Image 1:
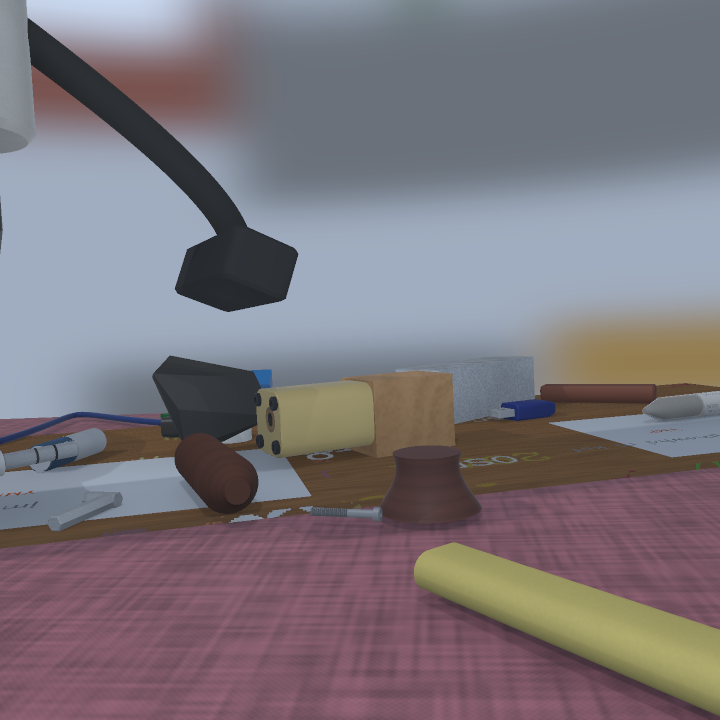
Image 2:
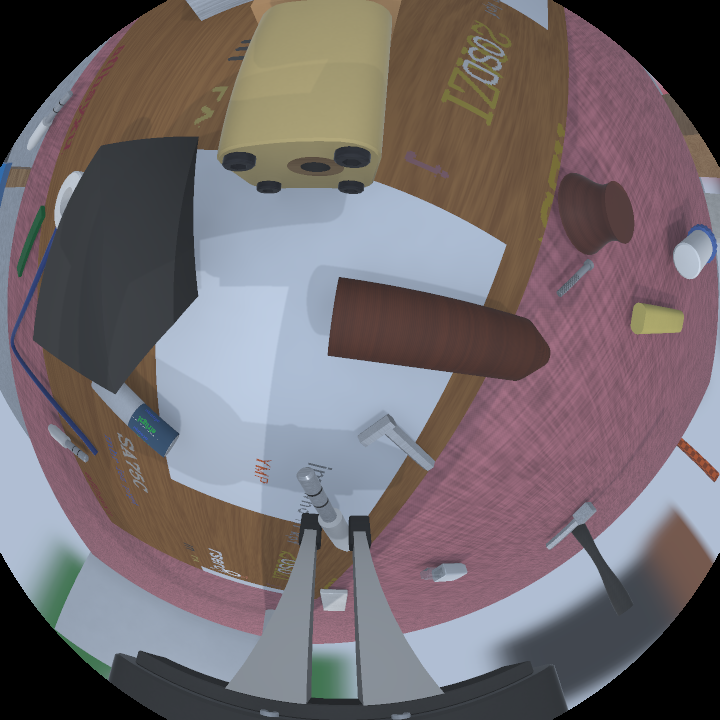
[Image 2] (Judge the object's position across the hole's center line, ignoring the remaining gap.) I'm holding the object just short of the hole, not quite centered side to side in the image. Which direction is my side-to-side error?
Leftward.

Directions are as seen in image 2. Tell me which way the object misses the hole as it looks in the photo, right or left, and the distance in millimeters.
Left, 1.5 millimeters

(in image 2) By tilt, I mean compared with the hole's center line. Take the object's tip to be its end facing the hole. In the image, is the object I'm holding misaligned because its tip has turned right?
No

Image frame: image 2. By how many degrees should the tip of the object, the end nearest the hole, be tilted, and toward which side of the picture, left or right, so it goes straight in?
17° to the right

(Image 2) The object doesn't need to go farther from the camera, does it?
No, it doesn't.

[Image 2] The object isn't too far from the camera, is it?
Yes, it is.

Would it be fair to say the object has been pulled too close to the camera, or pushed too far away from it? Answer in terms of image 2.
pushed
